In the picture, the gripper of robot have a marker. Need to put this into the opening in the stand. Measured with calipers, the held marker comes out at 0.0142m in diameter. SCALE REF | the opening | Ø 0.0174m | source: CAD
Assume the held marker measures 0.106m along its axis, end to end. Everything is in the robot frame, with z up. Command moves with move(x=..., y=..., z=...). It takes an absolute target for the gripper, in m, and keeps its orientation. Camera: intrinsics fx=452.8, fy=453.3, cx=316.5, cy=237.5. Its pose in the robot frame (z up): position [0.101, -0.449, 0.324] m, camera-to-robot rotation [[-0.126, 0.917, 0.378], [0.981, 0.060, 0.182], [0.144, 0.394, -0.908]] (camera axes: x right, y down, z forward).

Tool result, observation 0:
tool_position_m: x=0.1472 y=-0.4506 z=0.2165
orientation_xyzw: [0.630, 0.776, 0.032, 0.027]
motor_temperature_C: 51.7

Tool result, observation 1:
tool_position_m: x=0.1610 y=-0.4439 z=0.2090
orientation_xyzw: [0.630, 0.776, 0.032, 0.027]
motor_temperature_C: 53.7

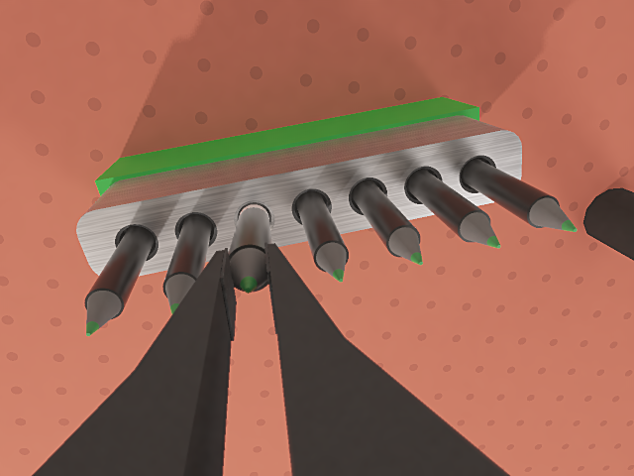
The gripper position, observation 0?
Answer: x=0.1472 y=-0.4506 z=0.2165

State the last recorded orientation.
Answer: [0.630, 0.776, 0.032, 0.027]
